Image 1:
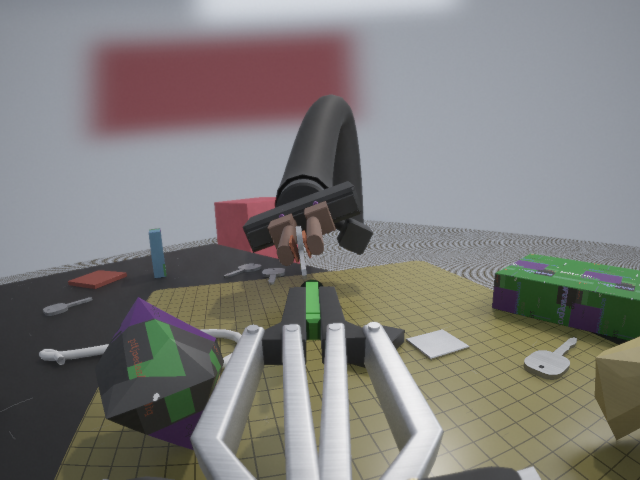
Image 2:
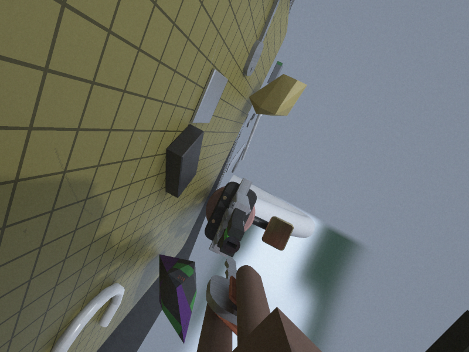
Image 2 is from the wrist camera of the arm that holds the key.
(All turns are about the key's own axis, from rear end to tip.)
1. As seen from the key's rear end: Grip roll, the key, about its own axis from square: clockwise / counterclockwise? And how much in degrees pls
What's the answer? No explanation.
Counterclockwise, 14.4 degrees
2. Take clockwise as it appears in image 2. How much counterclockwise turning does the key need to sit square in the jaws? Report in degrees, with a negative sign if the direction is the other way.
-14.4
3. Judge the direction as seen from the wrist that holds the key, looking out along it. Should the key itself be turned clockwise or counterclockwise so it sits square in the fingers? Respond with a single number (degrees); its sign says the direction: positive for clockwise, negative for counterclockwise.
14.4
